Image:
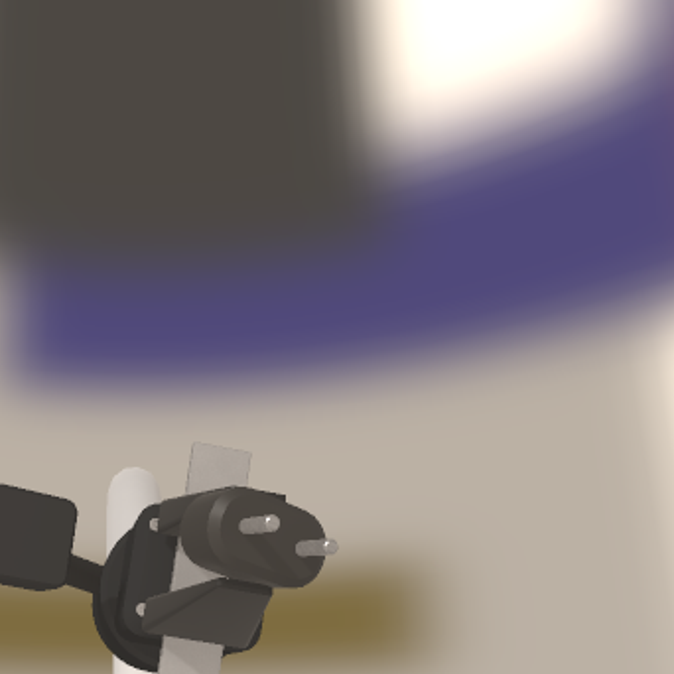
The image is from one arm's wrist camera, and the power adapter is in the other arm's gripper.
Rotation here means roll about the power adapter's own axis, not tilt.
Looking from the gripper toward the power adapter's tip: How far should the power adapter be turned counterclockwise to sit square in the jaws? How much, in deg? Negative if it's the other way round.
-7
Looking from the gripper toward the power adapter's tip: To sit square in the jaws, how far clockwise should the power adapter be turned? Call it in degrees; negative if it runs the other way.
7
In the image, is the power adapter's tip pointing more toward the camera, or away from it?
toward
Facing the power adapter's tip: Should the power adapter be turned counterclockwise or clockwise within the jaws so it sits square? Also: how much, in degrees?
counterclockwise, 7°
